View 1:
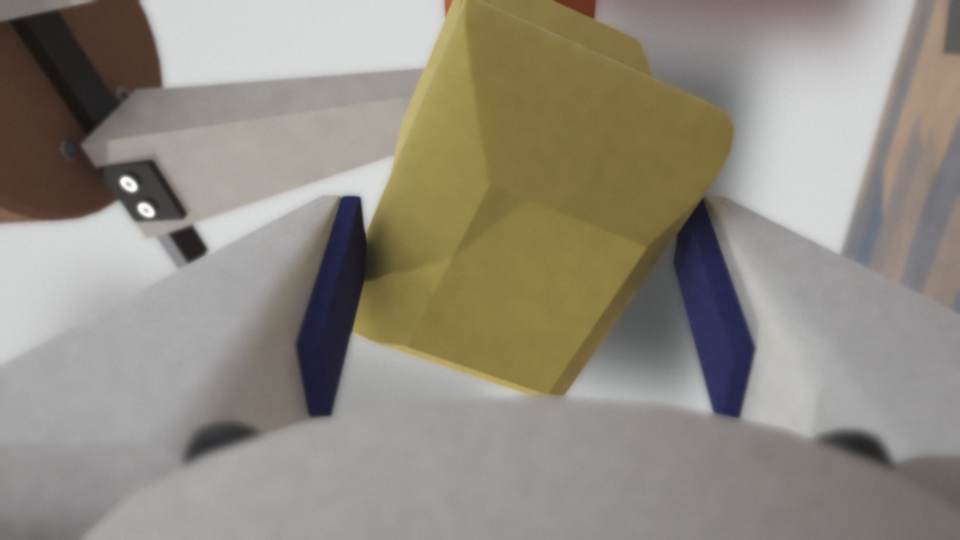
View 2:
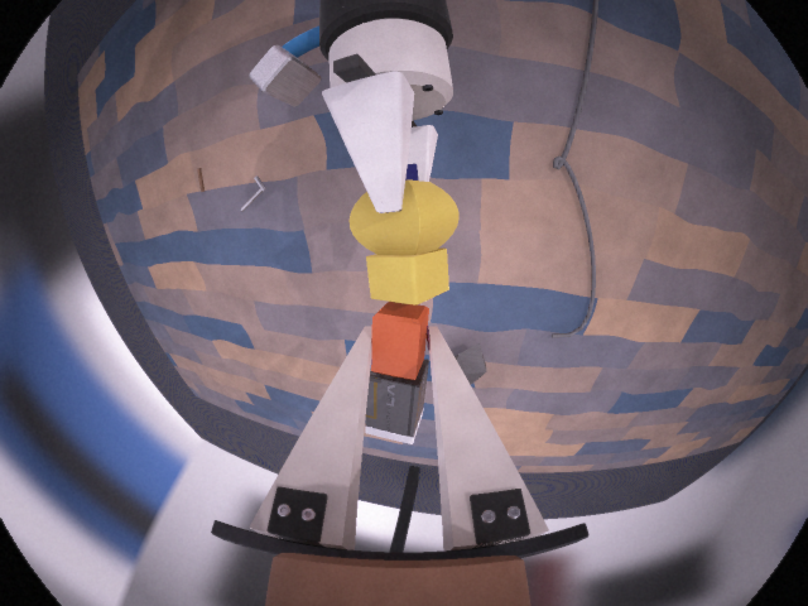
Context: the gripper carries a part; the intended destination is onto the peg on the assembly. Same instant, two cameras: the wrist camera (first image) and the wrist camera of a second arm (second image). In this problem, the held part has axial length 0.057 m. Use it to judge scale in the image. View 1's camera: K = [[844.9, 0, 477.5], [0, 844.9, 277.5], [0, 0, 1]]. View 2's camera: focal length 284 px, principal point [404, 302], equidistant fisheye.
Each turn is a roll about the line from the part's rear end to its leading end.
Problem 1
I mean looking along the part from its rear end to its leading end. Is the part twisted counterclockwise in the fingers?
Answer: no
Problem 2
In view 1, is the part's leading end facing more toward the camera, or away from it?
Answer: away
